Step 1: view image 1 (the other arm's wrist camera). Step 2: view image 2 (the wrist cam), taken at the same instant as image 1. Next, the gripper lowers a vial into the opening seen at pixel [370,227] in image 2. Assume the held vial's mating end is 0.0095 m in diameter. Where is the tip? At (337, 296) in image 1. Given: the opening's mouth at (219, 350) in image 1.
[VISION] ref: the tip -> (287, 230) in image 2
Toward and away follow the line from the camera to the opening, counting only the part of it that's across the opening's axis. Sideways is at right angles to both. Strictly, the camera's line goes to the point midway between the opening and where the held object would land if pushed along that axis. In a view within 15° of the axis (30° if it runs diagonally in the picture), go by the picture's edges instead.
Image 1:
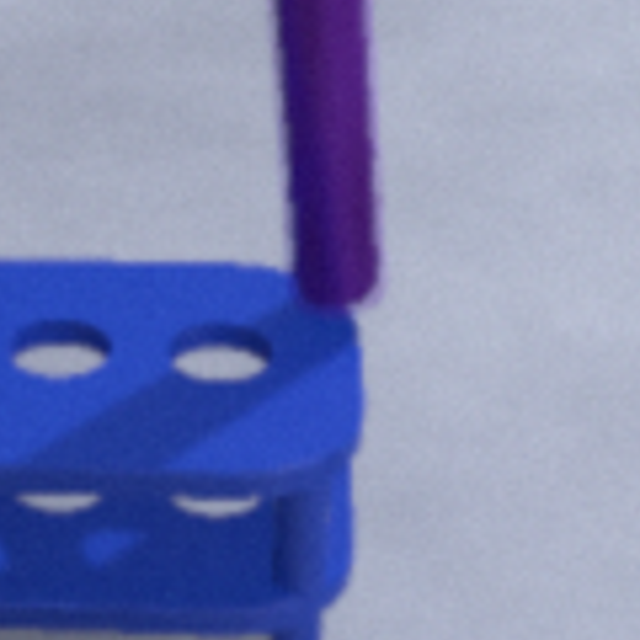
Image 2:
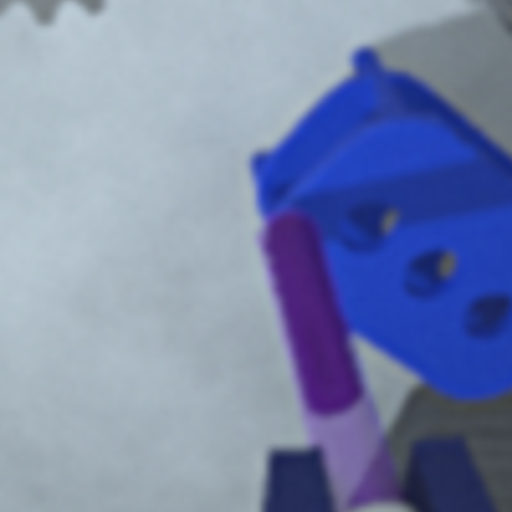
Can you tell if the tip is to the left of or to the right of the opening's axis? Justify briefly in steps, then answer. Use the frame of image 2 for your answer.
Tip at (287, 230), opening at (370, 227)
Gap along the axis ≈ 1.6 mm
Pushed straight in, it lands at (285, 224)
Its miss has a component of 79.4 px to the left
Scale that way ≈ 6.36 px/mm
Offset = 79.4 / 6.36 = 12.5 mm
Answer: left
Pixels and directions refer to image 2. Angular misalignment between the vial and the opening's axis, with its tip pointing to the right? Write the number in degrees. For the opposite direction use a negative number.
0
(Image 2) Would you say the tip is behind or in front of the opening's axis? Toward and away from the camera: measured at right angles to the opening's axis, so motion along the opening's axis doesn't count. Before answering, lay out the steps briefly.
Image 2: tip at (287, 230), opening at (370, 227)
Image 1: tip at (337, 296), opening at (219, 350)
Let g be the gap along the axis, d the offset away from image 2's camera, and s the offset to the right in image 2
s ≈ -12.5 mm
In image 2 it looks -4.4 mm out along the axis: 0.58 g + 0.81 d + 0.05 s = -4.4
In image 1 it looks 5.6 mm out along the axis: 0.84 g + 0.27 d - 0.47 s = 5.6
Solving: g = 1.5 mm, d = -5.7 mm
Answer: in front
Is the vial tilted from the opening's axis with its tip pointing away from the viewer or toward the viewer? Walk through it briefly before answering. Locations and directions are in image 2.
Tip at (287, 230)
50 mm back along its center line: (356, 480)
If it were straight, that would be at (343, 452)
The difference has a component of 32.5 px away from the viewer
At about 5.51 px/mm, that's 32.5 / 5.51 = 5.9 mm
Its back end leans asin(5.9 / 50) = 7° that way, so its tip points toward the viewer
Answer: toward
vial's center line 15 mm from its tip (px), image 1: (329, 156)
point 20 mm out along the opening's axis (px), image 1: (226, 166)
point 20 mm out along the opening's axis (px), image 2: (397, 301)
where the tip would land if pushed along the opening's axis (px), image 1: (337, 310)
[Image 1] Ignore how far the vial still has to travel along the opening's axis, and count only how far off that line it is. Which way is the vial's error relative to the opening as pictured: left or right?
Right
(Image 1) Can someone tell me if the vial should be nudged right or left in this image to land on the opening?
It should be nudged left.
